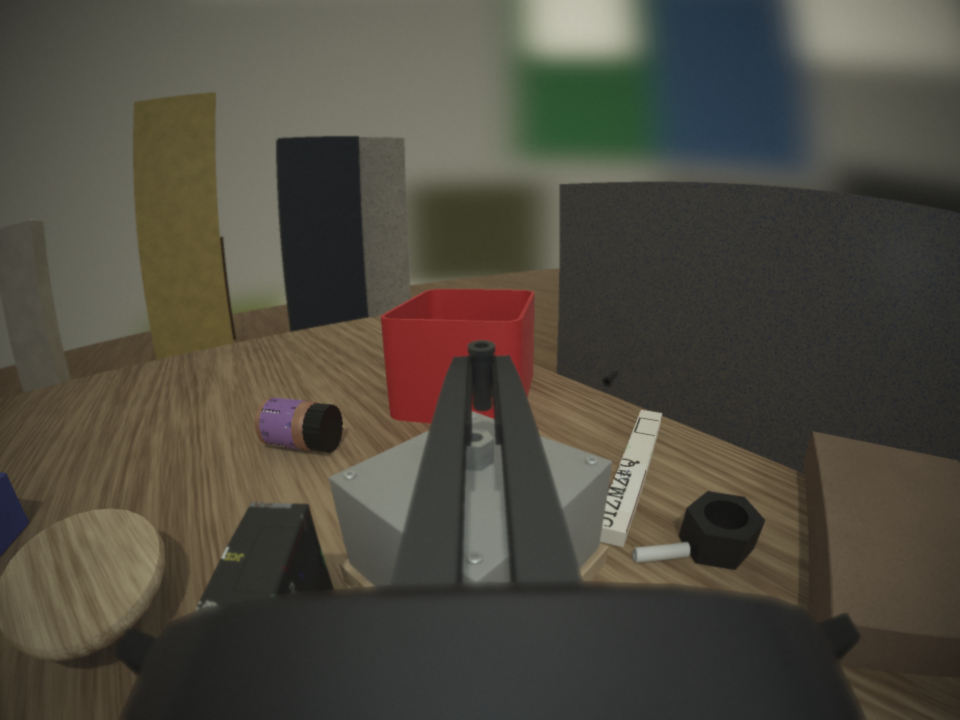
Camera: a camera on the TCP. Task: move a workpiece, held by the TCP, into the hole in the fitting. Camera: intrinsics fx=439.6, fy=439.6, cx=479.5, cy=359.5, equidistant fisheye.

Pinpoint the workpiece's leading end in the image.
(482, 406)
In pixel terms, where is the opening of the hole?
(473, 437)
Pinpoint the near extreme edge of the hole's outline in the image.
(473, 442)
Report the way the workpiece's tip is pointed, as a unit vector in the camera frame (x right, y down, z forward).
[0.02, 0.91, 0.42]
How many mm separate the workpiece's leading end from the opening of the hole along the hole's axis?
12.2 mm
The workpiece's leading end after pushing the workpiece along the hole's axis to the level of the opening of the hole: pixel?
(483, 439)
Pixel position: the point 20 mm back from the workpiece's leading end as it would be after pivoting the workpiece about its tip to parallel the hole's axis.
(481, 346)
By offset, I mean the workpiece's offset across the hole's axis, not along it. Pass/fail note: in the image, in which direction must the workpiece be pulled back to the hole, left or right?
Left
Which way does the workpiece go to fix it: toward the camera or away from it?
Away from the camera, 1.7 mm.
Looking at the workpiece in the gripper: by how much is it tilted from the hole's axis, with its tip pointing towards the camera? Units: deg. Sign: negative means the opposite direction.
-6
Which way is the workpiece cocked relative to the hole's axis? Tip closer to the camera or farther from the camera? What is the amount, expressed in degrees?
Farther, 6 degrees
